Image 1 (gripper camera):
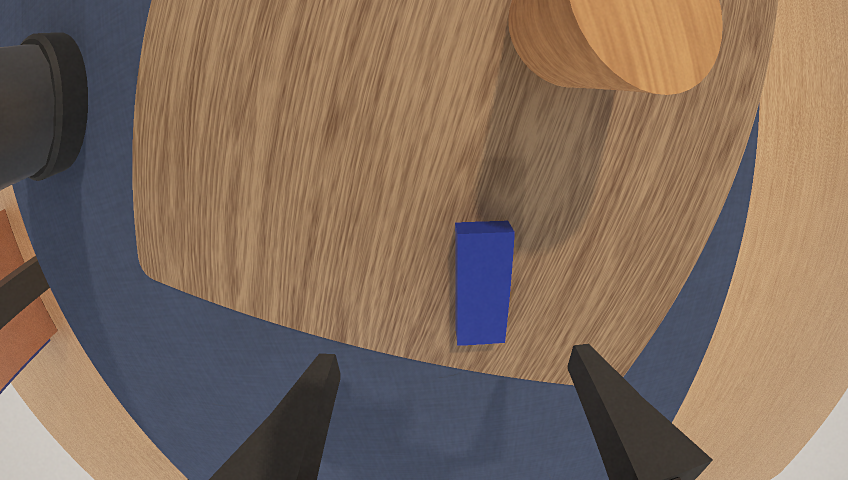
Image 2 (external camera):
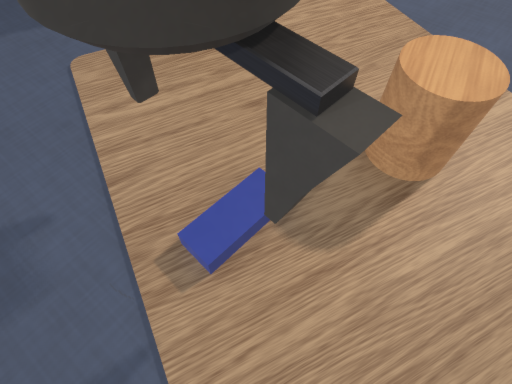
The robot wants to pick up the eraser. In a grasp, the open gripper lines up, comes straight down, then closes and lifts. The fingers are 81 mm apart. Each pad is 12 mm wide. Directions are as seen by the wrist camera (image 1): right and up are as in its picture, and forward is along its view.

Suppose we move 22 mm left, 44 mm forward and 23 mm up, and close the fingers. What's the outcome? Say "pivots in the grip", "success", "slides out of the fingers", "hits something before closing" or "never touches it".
hits something before closing

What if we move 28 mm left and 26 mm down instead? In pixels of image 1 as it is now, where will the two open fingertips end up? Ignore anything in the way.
[274, 421] and [490, 427]

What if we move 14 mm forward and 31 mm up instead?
[344, 273] and [560, 266]

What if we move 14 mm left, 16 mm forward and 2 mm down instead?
[314, 353] and [521, 350]
